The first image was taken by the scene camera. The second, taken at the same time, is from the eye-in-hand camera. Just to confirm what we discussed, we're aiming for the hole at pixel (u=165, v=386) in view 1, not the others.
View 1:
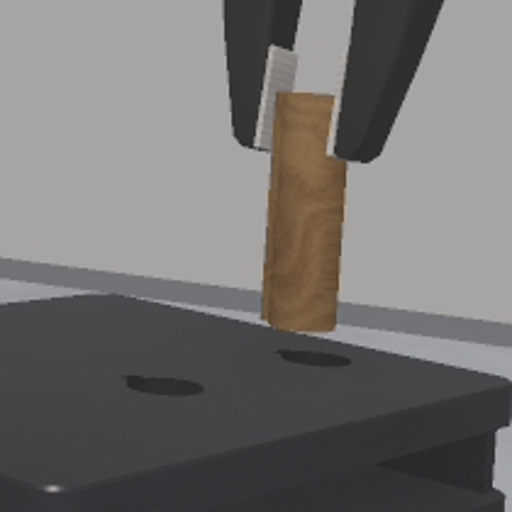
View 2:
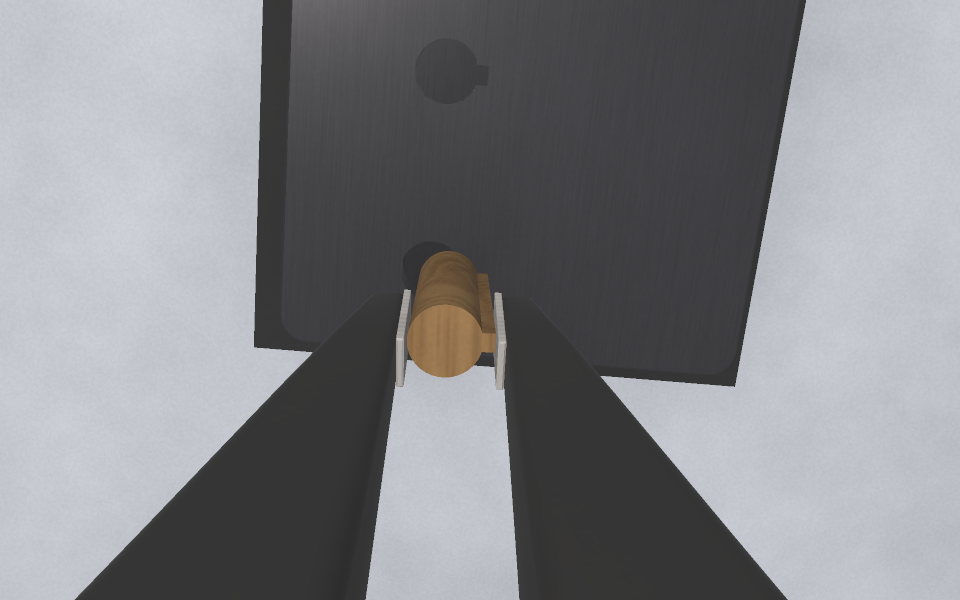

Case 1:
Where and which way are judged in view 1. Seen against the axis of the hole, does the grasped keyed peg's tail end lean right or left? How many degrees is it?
0 degrees
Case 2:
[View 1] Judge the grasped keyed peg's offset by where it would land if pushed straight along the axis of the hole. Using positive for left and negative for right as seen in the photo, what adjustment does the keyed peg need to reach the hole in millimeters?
+20.2 mm
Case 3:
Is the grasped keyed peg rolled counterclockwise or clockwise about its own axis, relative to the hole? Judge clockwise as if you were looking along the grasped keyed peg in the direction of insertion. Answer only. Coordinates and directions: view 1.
counterclockwise
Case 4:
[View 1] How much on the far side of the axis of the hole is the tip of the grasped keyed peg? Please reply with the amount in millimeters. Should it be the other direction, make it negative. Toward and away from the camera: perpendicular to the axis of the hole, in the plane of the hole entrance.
+31.7
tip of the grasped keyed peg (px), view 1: (301, 326)
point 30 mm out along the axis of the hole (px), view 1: (178, 179)
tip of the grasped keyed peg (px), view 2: (448, 279)
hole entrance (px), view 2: (447, 71)
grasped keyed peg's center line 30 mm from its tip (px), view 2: (446, 325)
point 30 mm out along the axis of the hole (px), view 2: (443, 70)
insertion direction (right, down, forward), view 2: [-0.02, -0.26, 0.97]
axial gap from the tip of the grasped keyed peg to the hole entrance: 4.7 mm
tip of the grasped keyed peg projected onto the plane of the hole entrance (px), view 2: (448, 273)
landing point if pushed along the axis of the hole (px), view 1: (299, 354)
